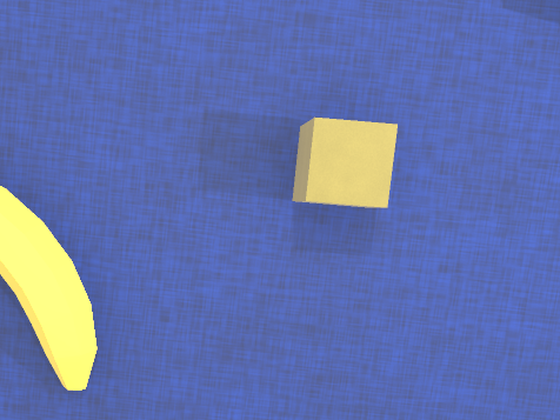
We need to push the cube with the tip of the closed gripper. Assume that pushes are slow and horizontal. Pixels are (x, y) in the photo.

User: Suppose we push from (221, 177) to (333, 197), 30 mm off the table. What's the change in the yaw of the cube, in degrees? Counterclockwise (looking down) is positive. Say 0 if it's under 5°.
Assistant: 31
